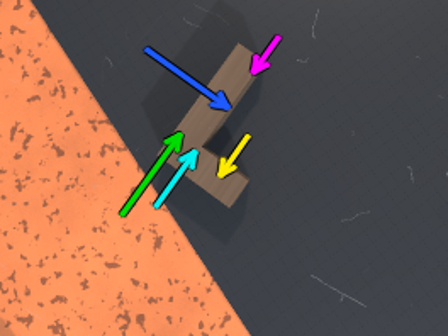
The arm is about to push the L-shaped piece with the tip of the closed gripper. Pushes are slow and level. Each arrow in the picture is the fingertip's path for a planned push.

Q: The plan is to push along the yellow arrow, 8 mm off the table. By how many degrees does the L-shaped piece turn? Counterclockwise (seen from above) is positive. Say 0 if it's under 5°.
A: -16
